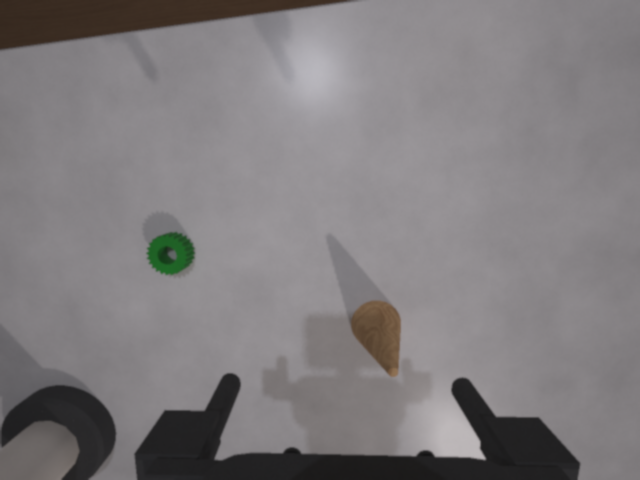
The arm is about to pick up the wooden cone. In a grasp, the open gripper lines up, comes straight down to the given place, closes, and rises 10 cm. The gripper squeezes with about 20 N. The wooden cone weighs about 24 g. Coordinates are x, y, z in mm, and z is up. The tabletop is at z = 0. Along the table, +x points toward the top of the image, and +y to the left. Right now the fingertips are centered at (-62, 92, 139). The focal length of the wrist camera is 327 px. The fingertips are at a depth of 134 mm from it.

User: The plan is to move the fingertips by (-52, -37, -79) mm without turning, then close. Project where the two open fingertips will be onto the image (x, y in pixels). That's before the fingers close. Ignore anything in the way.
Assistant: (329, 379) and (455, 382)

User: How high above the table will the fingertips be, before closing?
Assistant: 60 mm

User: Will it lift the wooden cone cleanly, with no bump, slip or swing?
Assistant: No.
